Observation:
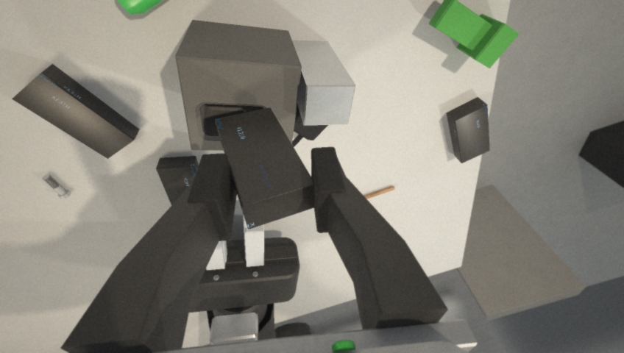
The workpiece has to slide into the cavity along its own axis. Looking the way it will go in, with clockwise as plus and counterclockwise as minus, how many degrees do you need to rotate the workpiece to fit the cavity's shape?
+9°

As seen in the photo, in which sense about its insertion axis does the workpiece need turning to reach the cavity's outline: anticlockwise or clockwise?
clockwise

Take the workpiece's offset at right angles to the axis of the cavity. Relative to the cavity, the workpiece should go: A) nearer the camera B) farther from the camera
B

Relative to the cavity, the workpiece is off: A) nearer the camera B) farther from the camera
A

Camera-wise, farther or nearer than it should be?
Nearer

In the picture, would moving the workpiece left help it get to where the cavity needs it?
Yes

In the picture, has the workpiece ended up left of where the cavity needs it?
No

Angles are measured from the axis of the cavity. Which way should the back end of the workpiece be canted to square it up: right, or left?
It should be canted left.

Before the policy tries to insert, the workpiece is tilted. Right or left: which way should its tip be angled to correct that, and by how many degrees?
Right, 13 degrees

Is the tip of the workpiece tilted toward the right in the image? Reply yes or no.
no
